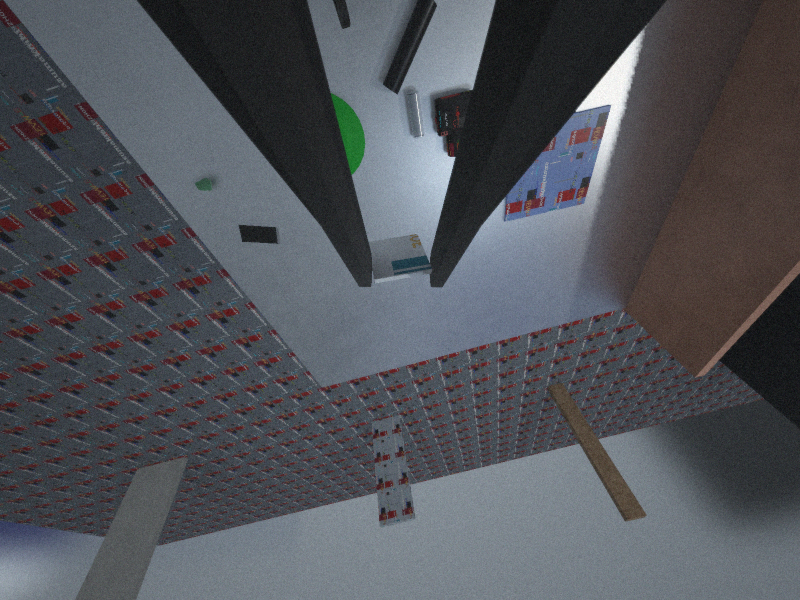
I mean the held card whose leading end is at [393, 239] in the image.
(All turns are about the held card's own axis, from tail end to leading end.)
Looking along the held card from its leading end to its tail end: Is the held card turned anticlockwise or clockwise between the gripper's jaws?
Clockwise

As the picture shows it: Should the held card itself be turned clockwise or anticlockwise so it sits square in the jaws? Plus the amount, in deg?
Clockwise, 6 degrees

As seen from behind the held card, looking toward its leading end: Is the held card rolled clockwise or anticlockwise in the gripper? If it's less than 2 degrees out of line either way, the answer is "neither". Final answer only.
Anticlockwise

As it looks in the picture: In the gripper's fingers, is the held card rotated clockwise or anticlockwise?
Anticlockwise
